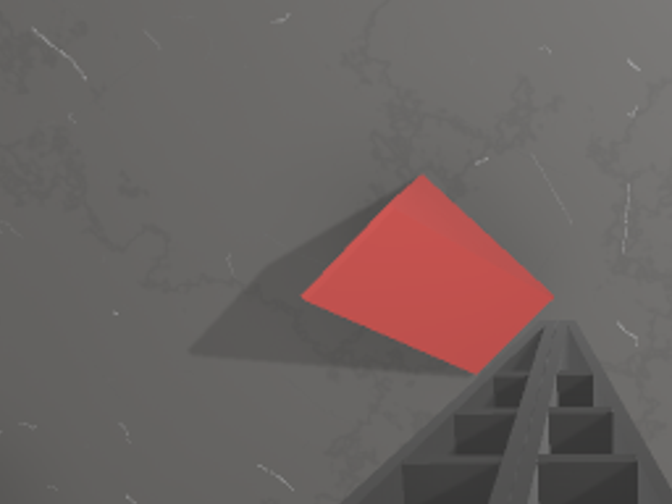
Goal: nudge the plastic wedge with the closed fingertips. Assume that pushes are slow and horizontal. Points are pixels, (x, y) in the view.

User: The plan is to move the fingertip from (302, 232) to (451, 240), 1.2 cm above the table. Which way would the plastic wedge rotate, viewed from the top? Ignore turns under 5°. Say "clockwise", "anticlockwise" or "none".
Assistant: clockwise
